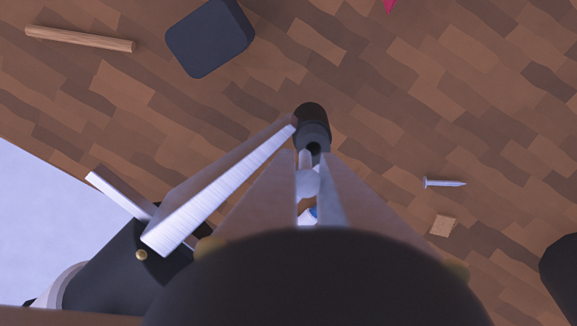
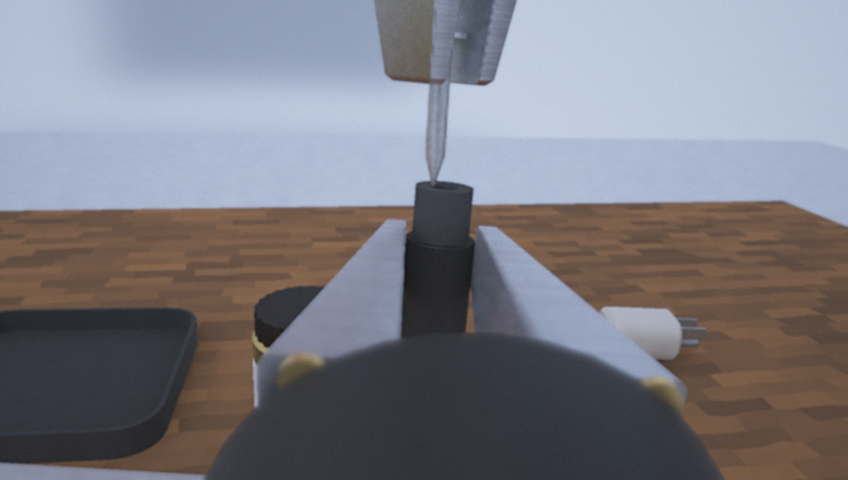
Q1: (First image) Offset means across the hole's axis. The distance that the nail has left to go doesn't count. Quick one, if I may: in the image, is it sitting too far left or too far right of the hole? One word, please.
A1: left

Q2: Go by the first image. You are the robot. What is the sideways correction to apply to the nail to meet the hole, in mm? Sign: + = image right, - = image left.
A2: +3 mm

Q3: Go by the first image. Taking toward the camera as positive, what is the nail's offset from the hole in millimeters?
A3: 1 mm

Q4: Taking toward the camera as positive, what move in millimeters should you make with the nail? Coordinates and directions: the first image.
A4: -1 mm

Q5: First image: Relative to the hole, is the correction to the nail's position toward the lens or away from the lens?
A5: Away from the lens
